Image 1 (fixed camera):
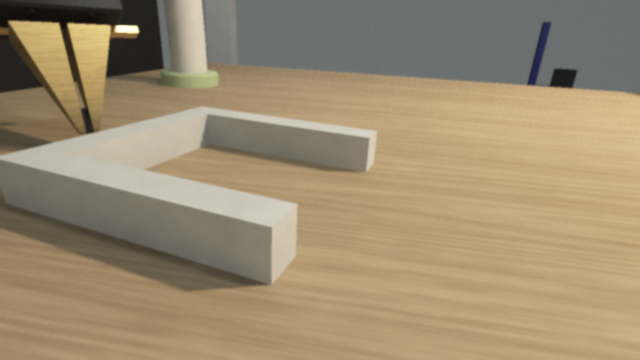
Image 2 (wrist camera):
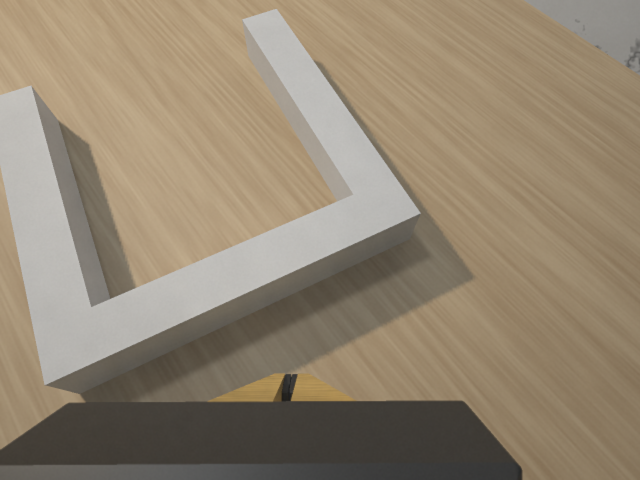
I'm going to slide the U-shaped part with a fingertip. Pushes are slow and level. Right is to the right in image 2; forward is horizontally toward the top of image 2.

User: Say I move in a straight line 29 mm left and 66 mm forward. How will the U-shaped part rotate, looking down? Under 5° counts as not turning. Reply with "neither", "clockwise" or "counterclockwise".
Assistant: neither
